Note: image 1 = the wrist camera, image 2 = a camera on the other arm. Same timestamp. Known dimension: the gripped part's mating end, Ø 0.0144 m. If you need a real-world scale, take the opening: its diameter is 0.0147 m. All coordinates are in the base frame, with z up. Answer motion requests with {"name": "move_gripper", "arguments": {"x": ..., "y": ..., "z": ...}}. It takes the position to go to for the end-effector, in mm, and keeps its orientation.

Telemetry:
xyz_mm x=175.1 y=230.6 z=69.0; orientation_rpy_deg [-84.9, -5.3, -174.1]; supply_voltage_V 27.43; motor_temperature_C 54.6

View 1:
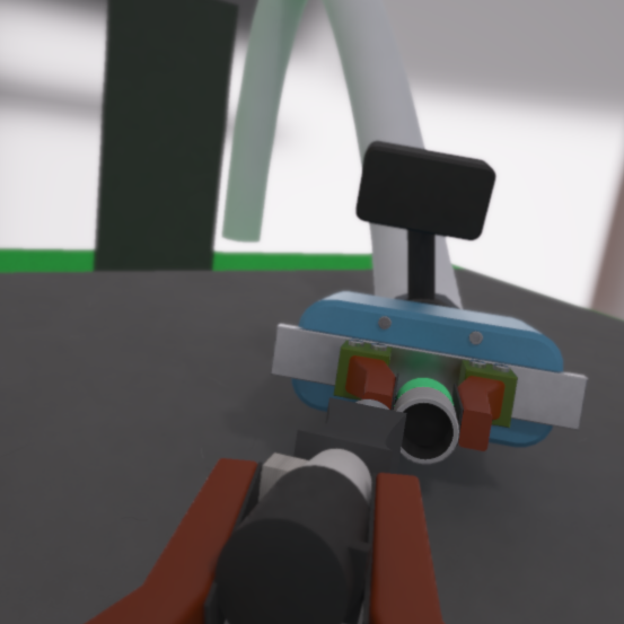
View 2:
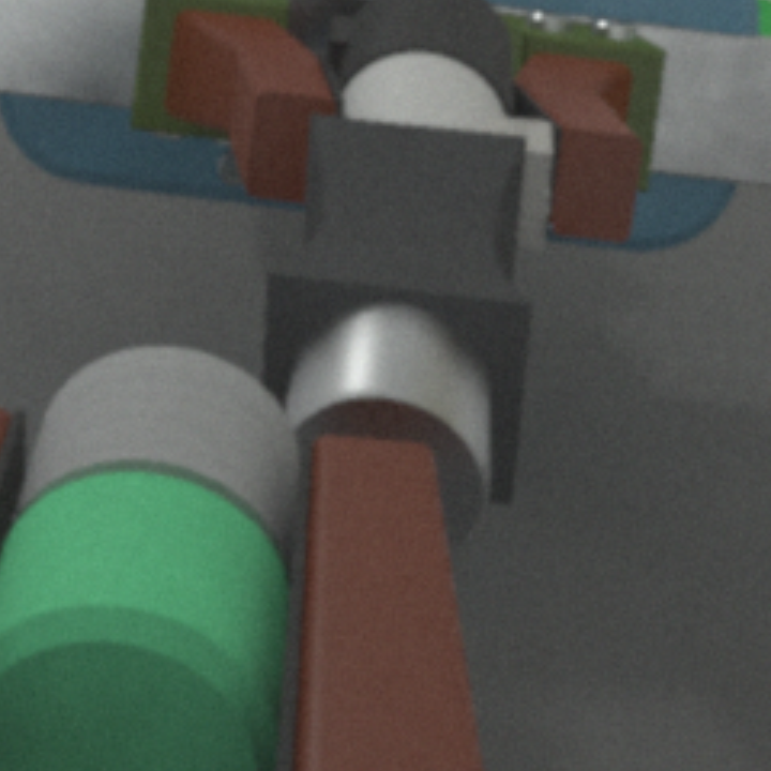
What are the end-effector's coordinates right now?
x=175.1 y=230.6 z=69.0
